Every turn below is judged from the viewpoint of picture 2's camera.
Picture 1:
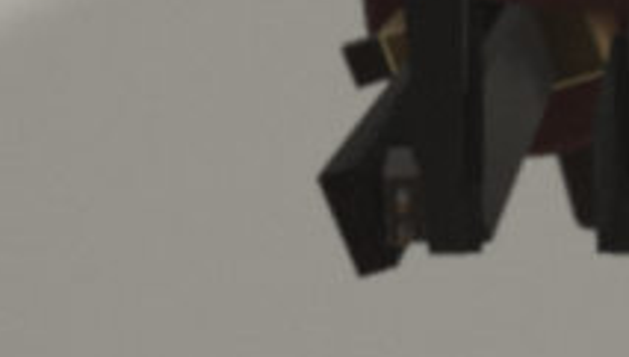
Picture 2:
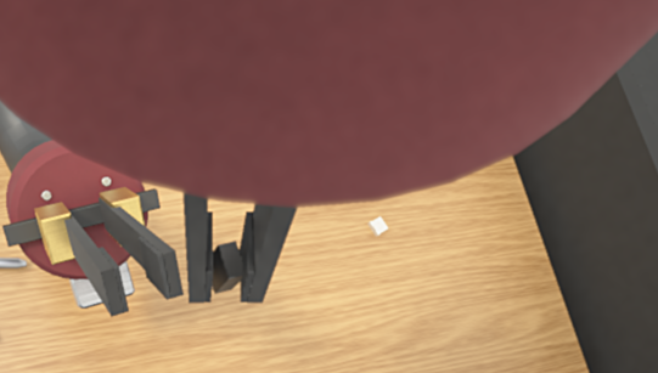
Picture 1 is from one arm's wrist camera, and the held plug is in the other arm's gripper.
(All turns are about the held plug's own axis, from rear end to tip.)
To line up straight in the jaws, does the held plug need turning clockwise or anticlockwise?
clockwise

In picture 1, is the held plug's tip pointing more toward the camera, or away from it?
toward
